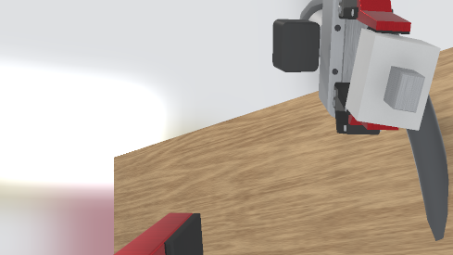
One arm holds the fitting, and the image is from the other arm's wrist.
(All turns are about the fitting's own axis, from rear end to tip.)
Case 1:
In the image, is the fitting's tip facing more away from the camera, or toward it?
Toward
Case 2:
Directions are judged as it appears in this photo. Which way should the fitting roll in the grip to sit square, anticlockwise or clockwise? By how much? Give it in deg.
Anticlockwise, 8 degrees
